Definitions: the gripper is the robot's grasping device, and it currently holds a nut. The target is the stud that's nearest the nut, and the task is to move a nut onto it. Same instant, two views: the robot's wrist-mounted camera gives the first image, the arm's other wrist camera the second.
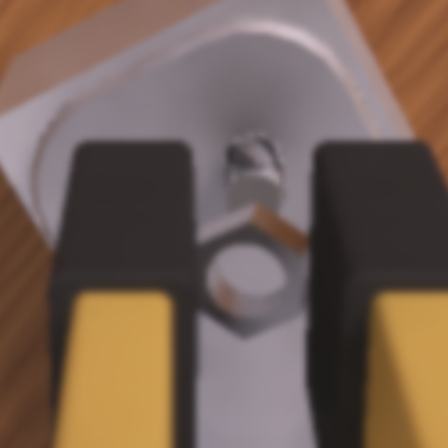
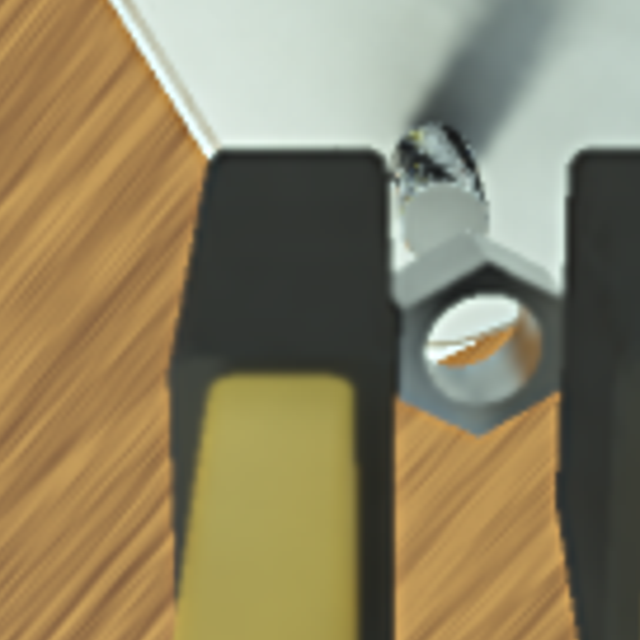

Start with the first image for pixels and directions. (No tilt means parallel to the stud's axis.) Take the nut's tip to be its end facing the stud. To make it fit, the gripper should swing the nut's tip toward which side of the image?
Left
